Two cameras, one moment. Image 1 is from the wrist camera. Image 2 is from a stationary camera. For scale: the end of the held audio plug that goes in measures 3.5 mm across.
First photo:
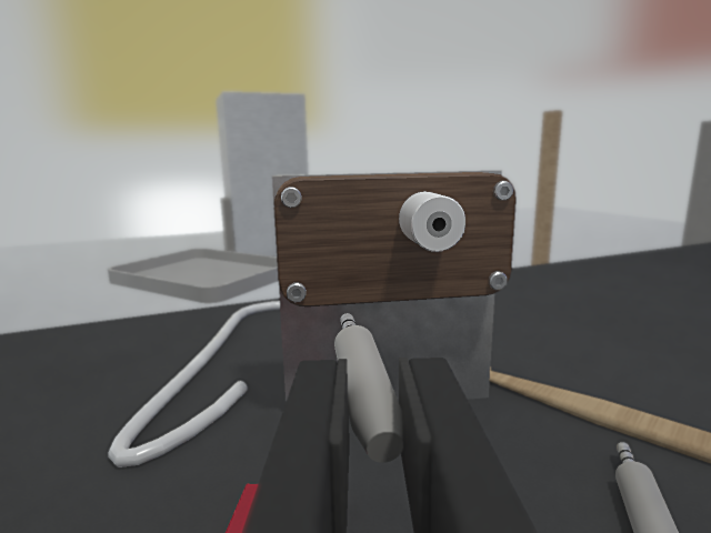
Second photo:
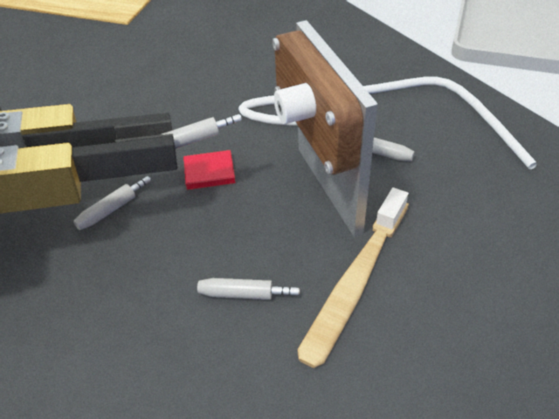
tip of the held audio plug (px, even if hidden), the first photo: (346, 318)
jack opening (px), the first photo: (439, 224)
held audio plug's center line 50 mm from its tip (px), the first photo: (384, 446)
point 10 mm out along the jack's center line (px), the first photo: (451, 229)
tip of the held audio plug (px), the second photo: (240, 117)
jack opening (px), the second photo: (279, 108)
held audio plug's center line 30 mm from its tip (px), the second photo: (186, 135)
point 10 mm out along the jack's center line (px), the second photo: (260, 113)
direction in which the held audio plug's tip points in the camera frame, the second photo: [0.93, -0.34, 0.16]
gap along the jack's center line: 11.9 mm
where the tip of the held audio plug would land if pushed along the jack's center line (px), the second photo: (262, 111)
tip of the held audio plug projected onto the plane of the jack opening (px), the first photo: (341, 304)
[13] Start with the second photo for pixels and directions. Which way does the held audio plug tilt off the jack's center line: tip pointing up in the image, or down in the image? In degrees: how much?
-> up, 3.3°
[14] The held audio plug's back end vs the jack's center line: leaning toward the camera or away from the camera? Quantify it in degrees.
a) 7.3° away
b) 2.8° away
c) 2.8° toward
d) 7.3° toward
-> b
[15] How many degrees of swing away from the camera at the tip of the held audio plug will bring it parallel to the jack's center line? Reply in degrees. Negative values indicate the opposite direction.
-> 2.8
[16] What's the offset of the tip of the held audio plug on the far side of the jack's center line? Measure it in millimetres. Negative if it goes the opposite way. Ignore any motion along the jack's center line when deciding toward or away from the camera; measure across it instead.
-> 36.0
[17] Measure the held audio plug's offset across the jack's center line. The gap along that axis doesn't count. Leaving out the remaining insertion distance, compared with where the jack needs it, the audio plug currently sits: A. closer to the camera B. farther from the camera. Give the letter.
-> B
